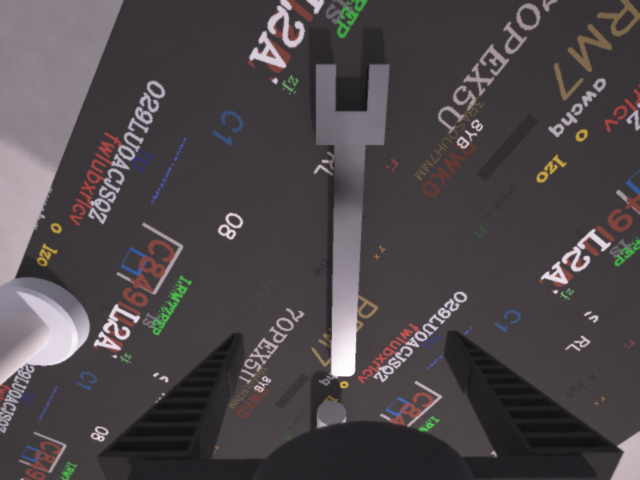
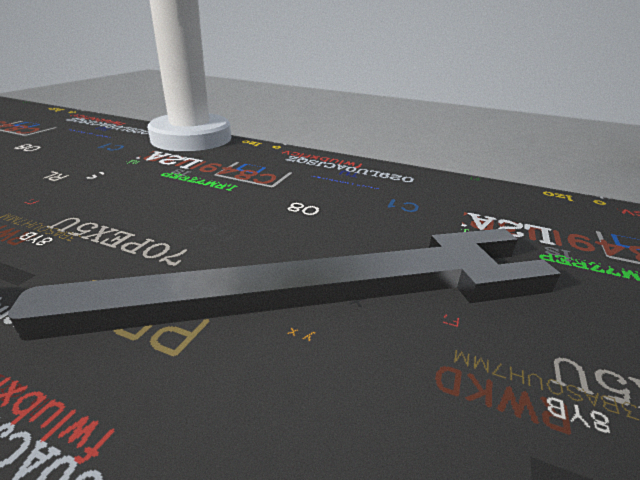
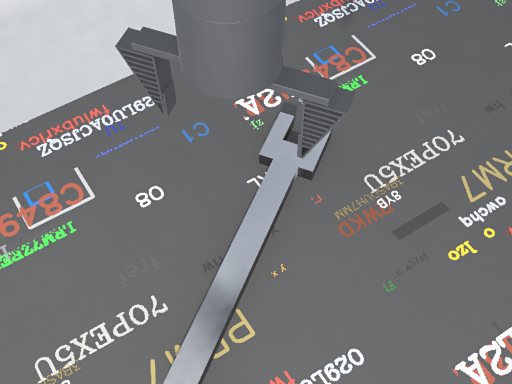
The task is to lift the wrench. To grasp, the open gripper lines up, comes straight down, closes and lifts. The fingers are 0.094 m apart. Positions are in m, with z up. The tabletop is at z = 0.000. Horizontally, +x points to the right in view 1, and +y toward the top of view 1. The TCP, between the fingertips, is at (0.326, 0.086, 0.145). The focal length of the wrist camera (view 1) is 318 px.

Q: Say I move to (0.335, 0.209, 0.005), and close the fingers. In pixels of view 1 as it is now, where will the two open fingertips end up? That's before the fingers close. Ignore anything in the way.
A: (283, 81) and (411, 79)

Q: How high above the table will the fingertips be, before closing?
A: 0.005 m

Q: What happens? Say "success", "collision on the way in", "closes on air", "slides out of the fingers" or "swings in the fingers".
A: swings in the fingers

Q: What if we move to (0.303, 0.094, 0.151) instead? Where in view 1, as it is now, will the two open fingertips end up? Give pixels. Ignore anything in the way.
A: (186, 338) and (398, 335)

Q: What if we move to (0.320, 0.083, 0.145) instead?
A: (231, 349) and (430, 347)

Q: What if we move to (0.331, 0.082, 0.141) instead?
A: (256, 345) and (450, 343)

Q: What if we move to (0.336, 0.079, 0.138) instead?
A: (268, 347) and (458, 345)
